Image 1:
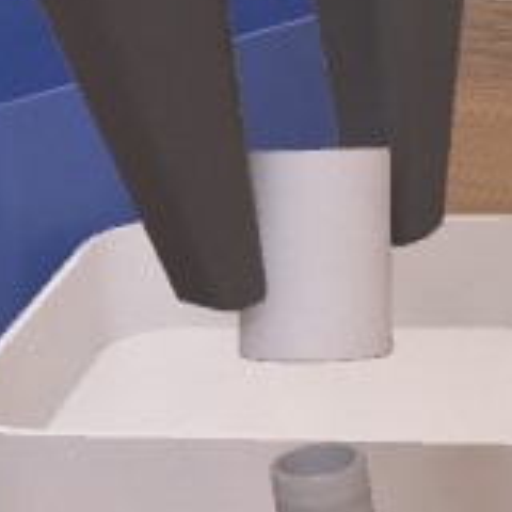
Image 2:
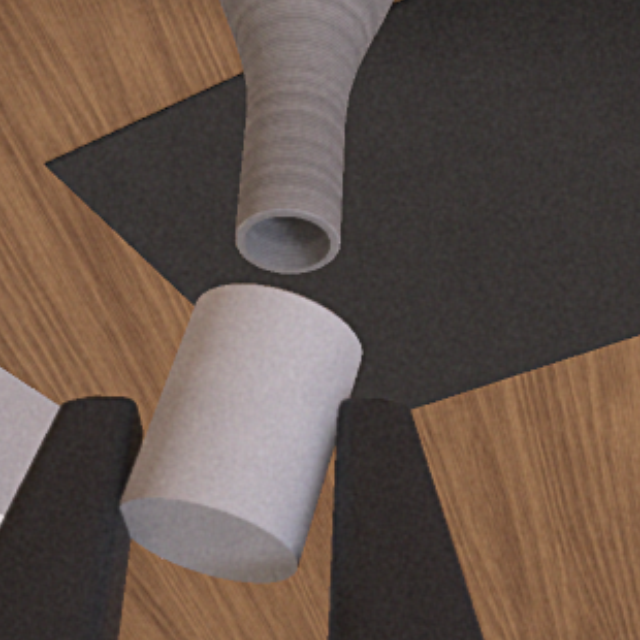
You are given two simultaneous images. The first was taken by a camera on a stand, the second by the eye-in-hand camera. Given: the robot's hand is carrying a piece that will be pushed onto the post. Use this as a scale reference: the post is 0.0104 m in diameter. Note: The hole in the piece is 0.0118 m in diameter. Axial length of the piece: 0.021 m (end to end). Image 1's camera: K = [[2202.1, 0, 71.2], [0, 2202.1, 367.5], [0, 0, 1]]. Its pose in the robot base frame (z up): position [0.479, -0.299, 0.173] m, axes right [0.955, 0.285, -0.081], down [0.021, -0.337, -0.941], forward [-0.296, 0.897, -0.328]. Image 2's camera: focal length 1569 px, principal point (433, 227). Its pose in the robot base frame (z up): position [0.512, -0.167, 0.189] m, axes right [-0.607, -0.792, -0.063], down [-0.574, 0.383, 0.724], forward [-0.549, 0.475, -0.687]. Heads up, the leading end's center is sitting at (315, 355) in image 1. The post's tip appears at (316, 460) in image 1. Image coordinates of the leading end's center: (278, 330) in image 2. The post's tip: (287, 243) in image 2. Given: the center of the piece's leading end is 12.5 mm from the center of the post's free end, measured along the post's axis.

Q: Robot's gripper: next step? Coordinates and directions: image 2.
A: Swing the piece's back end 13° to the right and 6° toward the viewer, pivoting on its leading end. Shift the piece 2.8 mm away from the viewer. Then guide it straight on.
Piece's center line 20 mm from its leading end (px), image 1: (311, 164)
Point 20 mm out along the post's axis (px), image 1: (287, 284)
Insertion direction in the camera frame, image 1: [0.18, 0.94, 0.29]
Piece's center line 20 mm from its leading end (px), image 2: (212, 526)
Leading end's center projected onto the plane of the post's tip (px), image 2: (286, 225)
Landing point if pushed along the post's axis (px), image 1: (333, 465)
